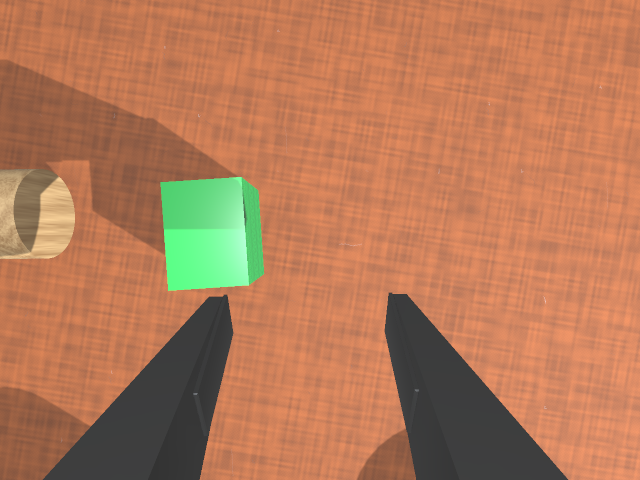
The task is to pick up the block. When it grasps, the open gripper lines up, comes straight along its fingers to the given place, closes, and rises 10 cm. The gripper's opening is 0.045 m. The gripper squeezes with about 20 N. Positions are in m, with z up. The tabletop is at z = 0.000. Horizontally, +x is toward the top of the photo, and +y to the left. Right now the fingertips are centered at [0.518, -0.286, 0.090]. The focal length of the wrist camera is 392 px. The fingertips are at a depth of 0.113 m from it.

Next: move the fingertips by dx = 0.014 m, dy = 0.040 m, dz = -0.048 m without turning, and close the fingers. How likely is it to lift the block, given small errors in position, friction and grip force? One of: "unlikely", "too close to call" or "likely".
likely

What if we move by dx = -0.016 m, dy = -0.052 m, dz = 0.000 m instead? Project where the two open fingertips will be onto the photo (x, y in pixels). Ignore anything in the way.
[410, 369] and [564, 367]

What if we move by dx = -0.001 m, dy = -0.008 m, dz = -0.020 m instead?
[267, 305] and [398, 304]

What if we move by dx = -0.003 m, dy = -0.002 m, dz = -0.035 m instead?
[256, 302] and [375, 300]

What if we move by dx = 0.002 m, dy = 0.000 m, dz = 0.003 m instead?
[228, 308] and [388, 306]
